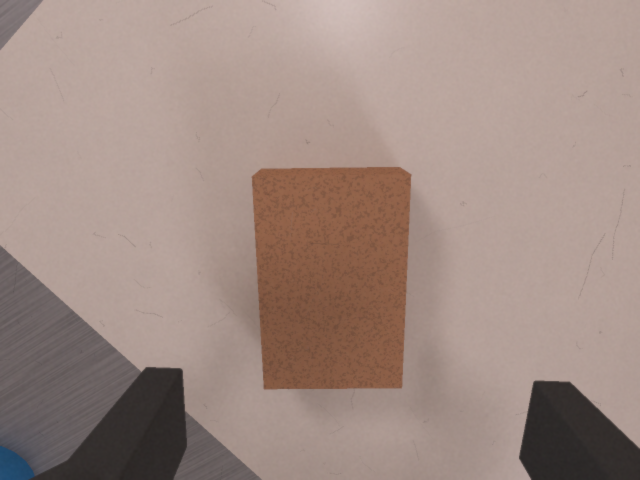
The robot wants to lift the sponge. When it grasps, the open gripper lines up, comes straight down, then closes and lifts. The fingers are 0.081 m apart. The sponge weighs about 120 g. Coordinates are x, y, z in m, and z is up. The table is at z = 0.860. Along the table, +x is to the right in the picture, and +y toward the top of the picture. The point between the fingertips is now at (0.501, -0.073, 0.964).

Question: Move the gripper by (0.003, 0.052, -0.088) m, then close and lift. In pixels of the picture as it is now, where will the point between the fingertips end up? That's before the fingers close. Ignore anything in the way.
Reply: (349, 159)

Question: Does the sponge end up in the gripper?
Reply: Yes

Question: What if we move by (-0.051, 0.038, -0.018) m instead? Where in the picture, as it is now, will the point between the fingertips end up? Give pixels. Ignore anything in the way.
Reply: (152, 238)

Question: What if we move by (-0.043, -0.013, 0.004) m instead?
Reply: (173, 469)
